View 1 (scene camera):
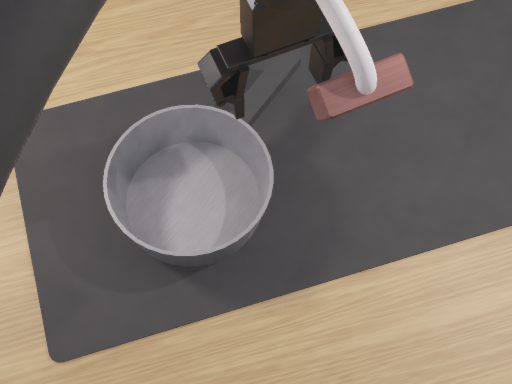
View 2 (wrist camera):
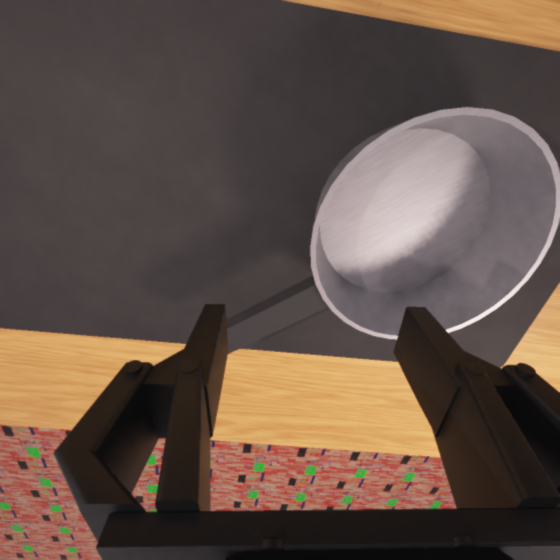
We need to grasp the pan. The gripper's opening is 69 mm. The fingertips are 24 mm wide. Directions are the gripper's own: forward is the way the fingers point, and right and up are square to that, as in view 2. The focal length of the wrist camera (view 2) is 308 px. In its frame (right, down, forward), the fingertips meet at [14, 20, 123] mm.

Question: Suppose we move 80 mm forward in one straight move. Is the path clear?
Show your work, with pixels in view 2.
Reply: Path of the gripper's tip: [314, 330] to [298, 248]
Height above the table: 142 mm to 62 mm
Nothing is in the way.
Answer: Yes
